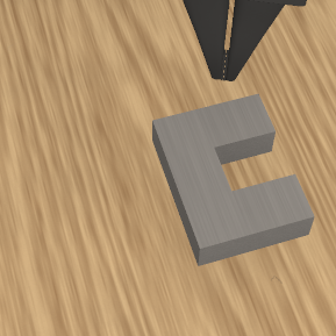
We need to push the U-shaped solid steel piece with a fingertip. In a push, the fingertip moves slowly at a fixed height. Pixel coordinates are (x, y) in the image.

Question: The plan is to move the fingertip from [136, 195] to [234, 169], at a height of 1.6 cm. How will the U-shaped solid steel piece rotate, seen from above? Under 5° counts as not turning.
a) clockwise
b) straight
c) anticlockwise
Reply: b
